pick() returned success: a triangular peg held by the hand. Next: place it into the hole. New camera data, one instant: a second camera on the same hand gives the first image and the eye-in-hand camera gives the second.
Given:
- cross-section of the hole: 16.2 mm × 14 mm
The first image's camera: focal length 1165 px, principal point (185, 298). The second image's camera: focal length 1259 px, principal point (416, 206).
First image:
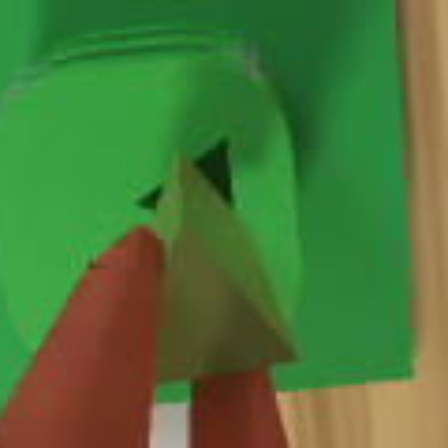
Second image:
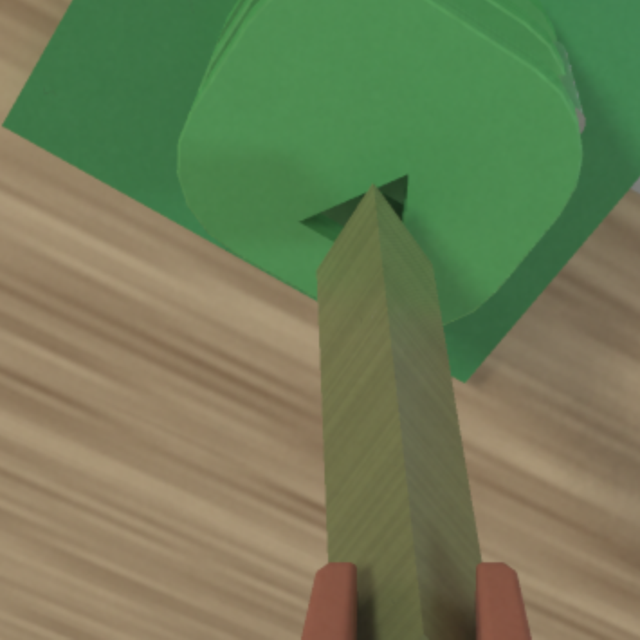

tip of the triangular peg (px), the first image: (189, 208)
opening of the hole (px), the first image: (199, 196)
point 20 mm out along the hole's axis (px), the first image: (200, 239)
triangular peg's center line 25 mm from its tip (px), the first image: (192, 239)
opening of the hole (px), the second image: (369, 226)
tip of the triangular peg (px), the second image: (374, 239)
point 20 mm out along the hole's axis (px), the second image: (363, 309)
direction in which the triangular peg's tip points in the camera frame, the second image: [-0.09, -0.56, 0.82]
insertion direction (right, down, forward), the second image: [0.00, -0.48, 0.88]
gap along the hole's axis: 5.7 mm
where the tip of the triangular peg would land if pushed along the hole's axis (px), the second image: (375, 218)
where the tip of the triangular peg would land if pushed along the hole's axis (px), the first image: (189, 197)

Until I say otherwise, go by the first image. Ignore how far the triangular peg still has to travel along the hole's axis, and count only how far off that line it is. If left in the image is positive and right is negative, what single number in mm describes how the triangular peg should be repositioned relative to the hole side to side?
-1.4 mm

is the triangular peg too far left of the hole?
yes

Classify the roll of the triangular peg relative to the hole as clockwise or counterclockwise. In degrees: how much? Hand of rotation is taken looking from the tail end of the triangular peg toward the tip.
34 degrees counterclockwise

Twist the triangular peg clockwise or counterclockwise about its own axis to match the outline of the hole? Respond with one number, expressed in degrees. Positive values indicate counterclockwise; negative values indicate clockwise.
-34

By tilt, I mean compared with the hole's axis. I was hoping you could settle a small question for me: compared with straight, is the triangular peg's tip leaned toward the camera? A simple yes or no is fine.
No

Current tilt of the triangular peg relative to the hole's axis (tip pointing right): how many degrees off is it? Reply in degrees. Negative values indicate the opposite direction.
-1

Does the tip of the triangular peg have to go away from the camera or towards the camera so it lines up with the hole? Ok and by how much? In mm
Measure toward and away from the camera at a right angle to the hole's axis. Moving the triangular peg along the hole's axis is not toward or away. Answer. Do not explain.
0.1 mm towards

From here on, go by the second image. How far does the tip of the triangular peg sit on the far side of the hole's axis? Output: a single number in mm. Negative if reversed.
-1.2
